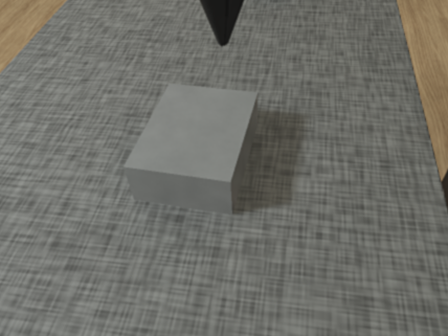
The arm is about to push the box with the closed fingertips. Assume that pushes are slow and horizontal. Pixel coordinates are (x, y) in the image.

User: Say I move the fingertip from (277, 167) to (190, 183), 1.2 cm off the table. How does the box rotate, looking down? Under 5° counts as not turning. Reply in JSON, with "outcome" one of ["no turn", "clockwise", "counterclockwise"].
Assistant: {"outcome": "clockwise"}
